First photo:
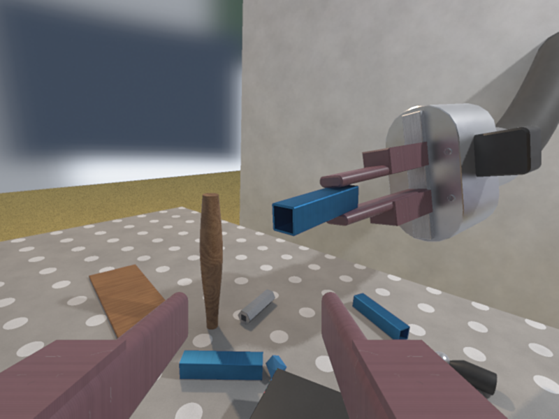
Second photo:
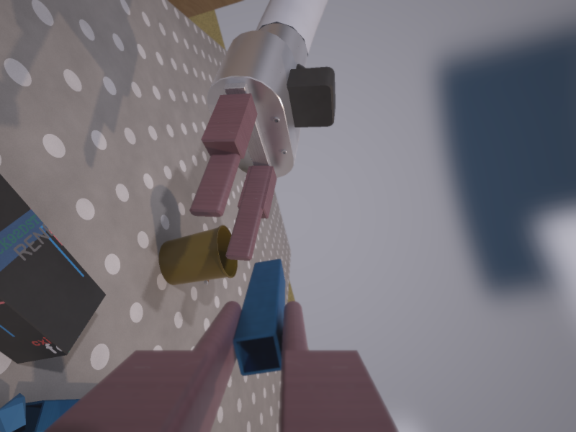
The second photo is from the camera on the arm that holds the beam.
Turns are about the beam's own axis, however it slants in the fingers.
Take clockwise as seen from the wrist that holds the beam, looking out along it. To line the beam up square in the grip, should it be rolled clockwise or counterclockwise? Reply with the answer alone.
Clockwise
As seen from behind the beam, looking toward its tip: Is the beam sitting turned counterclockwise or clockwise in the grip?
Counterclockwise
